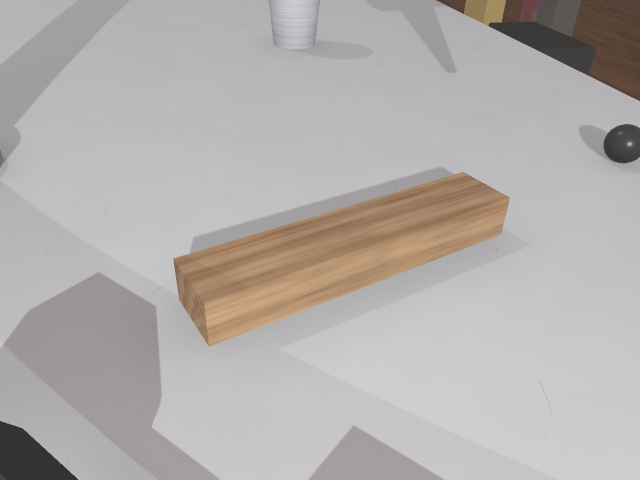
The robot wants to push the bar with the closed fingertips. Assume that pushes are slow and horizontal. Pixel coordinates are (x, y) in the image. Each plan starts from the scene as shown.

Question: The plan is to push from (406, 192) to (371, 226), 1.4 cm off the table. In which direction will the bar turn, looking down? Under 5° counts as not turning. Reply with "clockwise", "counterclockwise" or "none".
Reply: clockwise

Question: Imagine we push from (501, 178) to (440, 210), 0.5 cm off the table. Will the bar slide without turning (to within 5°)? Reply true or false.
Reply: true

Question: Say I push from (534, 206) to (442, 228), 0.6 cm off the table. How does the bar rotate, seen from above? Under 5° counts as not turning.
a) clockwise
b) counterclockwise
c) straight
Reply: c

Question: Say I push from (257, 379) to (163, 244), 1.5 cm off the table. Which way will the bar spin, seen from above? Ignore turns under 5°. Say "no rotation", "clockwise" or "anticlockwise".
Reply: clockwise

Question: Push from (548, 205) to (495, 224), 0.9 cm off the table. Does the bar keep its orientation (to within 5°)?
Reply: Yes

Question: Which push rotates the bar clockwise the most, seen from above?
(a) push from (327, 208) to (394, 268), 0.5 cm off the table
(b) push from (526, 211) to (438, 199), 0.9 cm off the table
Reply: (a)
